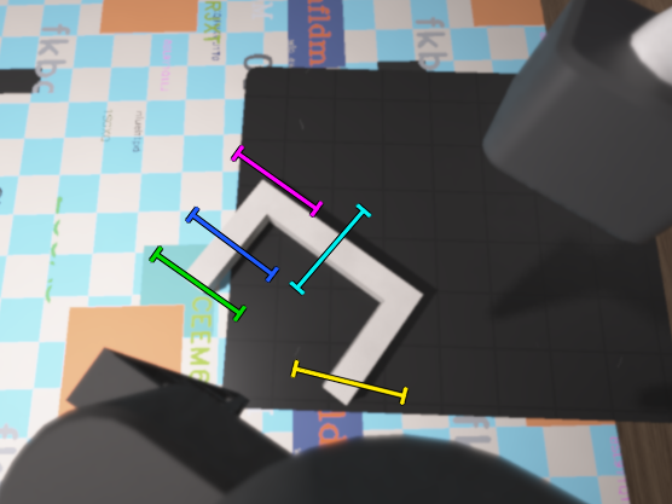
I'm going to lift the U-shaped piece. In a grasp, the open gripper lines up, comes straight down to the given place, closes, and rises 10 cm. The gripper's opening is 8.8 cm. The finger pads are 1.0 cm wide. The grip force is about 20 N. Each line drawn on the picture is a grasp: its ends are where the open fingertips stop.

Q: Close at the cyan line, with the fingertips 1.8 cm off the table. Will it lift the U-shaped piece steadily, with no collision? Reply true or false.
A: true
